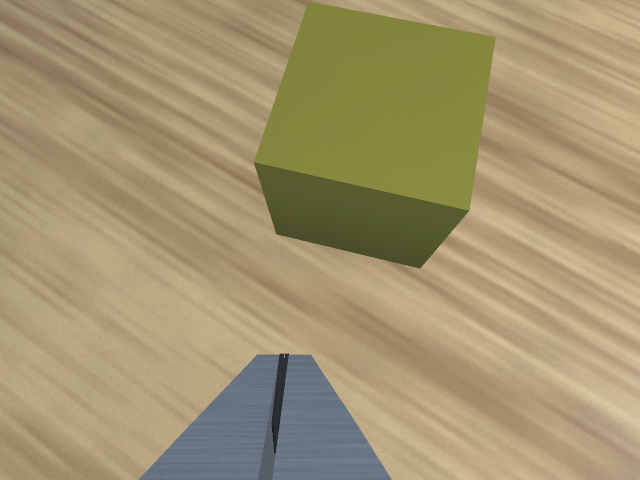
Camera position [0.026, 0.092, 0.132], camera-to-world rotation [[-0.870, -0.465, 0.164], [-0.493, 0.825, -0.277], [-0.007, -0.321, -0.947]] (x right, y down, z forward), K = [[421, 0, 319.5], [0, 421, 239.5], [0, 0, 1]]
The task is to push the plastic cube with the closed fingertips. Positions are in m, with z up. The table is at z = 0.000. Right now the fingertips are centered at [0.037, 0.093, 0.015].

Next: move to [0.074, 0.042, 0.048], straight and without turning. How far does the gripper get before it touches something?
About 0.043 m
